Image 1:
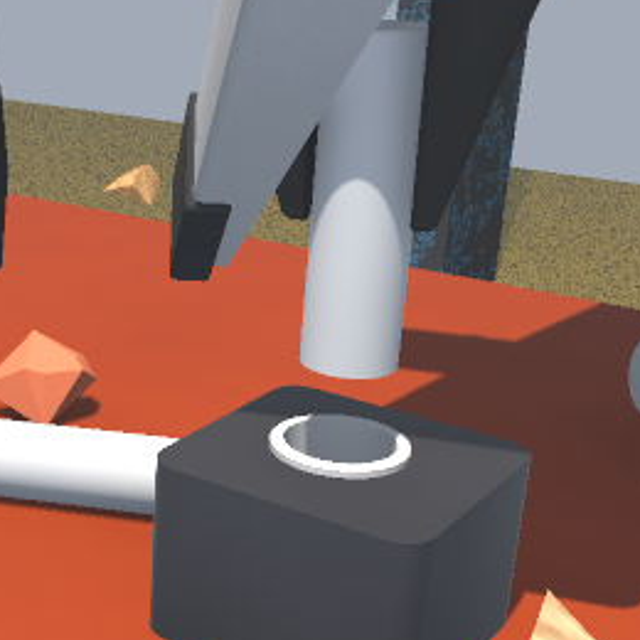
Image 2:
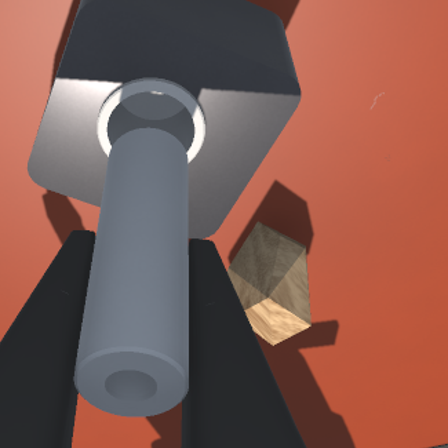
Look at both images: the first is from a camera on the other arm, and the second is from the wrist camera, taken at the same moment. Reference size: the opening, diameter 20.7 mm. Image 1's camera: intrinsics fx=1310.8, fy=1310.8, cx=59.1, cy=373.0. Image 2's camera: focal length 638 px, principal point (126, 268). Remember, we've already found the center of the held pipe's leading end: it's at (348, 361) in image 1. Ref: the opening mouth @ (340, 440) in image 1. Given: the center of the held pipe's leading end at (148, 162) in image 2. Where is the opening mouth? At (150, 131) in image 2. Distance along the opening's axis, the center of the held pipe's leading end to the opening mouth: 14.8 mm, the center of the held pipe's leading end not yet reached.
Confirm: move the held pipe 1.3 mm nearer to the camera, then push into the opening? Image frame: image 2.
No. That move goes the wrong way. Shift the held pipe 1.3 mm further from the camera. Then push it straight in.
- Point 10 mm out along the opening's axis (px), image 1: (345, 389)
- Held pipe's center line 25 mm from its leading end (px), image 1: (361, 226)
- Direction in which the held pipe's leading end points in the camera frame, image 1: [-0.01, 0.94, 0.35]
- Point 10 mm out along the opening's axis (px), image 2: (148, 155)
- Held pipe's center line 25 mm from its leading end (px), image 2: (142, 237)
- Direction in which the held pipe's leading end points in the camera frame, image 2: [0.07, -0.69, 0.72]
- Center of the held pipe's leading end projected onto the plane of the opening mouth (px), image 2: (150, 126)
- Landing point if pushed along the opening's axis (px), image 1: (341, 437)
